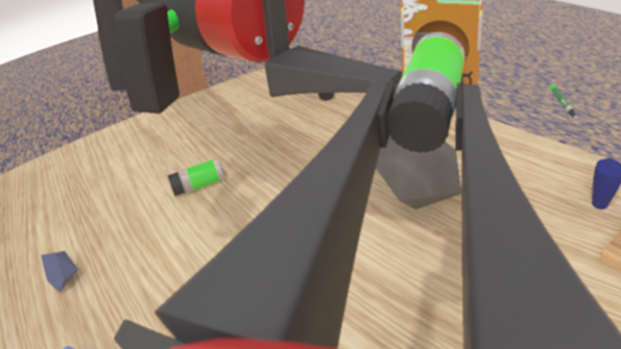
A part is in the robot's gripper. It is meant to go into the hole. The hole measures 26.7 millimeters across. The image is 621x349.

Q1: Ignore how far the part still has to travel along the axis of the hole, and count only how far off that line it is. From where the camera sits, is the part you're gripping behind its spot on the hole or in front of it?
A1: Behind

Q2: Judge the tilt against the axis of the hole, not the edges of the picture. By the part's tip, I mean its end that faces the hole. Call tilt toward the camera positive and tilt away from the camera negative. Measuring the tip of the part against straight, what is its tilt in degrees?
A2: +5°

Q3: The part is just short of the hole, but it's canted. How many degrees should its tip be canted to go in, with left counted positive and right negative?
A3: +5°

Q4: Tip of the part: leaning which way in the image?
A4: Right
